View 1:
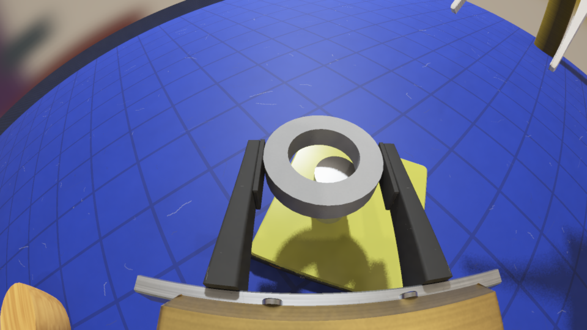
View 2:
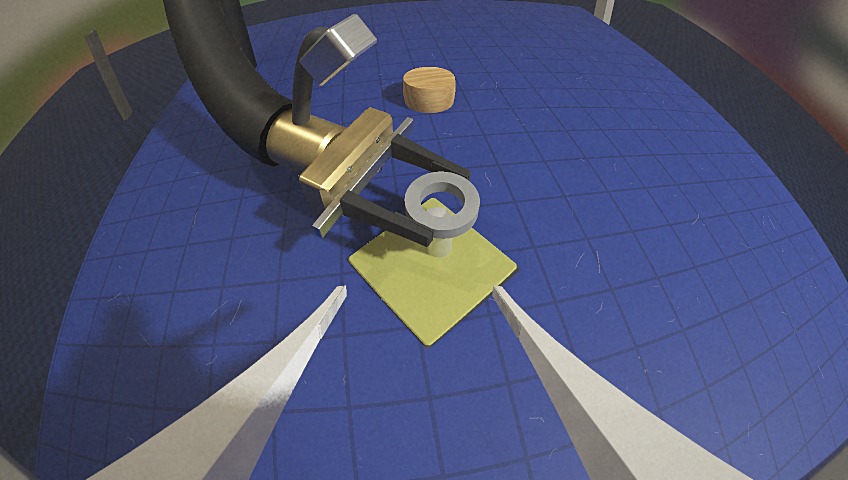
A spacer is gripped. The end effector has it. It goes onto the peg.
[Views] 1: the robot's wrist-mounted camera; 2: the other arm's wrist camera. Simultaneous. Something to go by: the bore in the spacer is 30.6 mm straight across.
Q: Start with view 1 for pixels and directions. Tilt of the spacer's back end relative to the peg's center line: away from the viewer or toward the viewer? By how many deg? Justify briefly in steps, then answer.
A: Leading end at (322, 169)
10 mm back along its center line: (324, 153)
If it were straight, that would be at (324, 155)
The difference has a component of 1.4 px away from the viewer
At about 1.86 px/mm, that's 1.4 / 1.86 = 0.8 mm
Its back end leans asin(0.8 / 10) = 5° that way, so its leading end points toward the viewer
So: 5 deg away
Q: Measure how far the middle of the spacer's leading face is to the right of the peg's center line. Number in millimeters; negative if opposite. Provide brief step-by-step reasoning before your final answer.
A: Leading end at (322, 169), peg at (336, 173)
Gap along the axis ≈ 3.1 mm
Pushed straight on, it lands at (321, 172)
Its miss has a component of 15.4 px to the left
Scale that way ≈ 2.17 px/mm
Offset = 15.4 / 2.17 = 7.1 mm
So: -7.1
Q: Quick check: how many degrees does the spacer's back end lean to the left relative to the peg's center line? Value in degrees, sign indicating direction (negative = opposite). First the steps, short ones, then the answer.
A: Leading end at (322, 169)
10 mm back along its center line: (324, 153)
If it were straight, that would be at (324, 155)
The difference has a component of 0.5 px to the left
At about 2.39 px/mm, that's 0.5 / 2.39 = 0.2 mm
Its back end leans asin(0.2 / 10) = 1° that way, so its leading end points to the right
So: 1
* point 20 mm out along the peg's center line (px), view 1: (344, 145)
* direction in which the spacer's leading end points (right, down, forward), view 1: [-0.01, 0.65, 0.76]
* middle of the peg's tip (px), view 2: (436, 218)
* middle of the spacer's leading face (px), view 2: (441, 208)
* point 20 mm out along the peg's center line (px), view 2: (435, 199)
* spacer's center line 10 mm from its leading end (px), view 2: (442, 199)
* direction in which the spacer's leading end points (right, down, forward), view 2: [0.01, 0.56, 0.83]
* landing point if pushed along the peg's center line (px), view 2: (442, 211)
